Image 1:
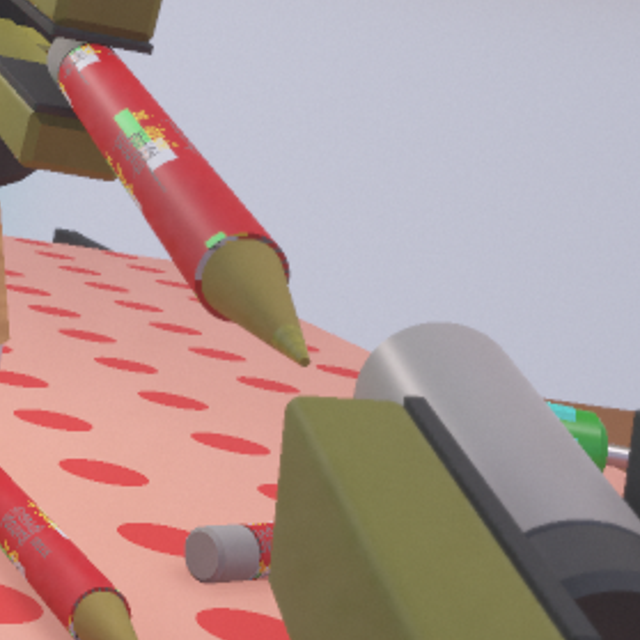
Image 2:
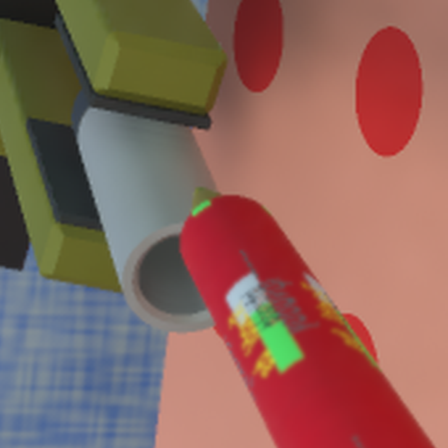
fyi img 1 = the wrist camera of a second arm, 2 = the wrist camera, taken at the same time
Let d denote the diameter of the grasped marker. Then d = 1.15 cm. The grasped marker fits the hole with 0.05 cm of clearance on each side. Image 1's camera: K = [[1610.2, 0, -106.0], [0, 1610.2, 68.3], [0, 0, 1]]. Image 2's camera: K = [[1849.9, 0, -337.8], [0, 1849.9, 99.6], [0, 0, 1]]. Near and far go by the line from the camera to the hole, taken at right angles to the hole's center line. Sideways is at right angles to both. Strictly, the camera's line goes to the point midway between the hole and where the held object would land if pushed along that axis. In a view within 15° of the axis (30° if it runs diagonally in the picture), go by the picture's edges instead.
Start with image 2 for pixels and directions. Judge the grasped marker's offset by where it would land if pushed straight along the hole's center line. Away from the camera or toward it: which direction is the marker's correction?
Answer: Away from the camera.

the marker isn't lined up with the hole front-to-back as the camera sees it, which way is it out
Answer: forward, toward the camera

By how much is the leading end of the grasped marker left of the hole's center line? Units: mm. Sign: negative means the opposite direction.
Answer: -6

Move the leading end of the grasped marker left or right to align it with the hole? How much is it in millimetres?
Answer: Left, 6 mm

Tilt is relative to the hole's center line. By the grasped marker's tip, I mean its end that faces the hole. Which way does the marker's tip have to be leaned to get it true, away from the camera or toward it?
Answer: Toward

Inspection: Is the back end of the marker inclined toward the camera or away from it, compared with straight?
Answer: The back end is inclined 11° toward the camera.
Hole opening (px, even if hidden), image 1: [437, 400]
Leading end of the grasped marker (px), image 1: [305, 362]
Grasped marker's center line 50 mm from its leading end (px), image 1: [183, 199]
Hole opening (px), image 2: [186, 278]
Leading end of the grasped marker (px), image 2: [199, 190]
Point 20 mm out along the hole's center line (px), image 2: [215, 357]
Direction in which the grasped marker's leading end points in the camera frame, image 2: [0.12, -0.22, 0.97]
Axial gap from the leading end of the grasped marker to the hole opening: 1 mm
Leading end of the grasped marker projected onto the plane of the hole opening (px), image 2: [197, 186]
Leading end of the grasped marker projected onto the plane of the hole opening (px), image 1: [306, 366]

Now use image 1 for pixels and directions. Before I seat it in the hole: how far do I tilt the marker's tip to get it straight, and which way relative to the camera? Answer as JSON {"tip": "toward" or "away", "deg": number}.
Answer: {"tip": "toward", "deg": 10}

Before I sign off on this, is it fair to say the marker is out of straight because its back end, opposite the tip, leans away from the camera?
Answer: No
